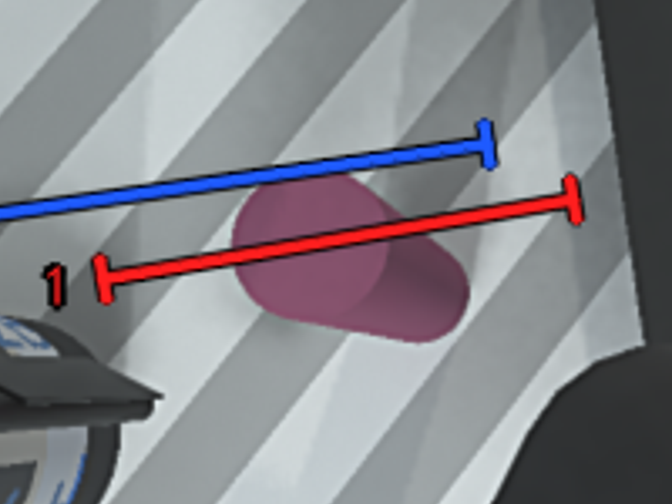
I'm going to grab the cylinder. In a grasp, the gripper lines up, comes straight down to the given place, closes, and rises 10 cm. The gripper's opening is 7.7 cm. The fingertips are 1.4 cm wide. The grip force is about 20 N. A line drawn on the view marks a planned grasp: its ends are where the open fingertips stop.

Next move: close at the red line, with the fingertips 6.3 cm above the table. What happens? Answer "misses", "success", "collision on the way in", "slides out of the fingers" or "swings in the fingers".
success
